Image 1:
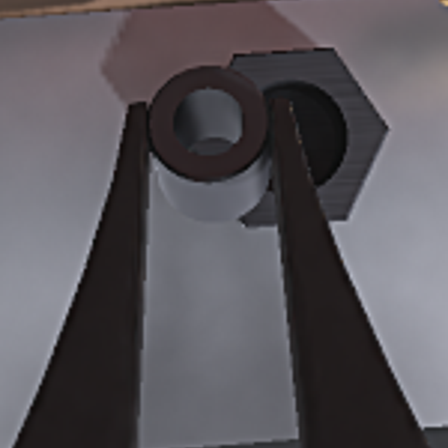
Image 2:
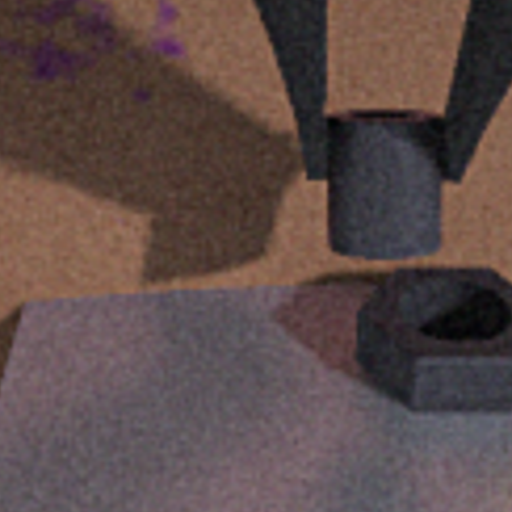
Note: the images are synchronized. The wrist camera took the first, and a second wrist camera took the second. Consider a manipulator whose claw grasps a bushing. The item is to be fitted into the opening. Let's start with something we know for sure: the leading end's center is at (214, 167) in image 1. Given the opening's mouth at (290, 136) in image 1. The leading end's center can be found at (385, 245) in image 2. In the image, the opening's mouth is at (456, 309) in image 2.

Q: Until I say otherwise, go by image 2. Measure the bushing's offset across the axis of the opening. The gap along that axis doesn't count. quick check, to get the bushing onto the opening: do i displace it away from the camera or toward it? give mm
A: away from the camera, 5.5 mm

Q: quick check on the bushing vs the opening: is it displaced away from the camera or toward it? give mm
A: toward the camera, 5.5 mm

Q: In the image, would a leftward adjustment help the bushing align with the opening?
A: No

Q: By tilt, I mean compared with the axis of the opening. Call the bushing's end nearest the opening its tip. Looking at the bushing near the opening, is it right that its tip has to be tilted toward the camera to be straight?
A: No

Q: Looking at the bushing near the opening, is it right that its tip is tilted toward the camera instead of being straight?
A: Yes

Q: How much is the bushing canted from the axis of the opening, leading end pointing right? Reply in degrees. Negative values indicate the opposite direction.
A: 4
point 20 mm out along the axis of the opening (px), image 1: (299, 129)
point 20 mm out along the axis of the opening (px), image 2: (468, 188)
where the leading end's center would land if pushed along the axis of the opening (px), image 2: (381, 324)
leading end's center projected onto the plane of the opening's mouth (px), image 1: (214, 169)

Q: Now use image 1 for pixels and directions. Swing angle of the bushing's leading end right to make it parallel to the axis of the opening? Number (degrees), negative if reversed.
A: -2
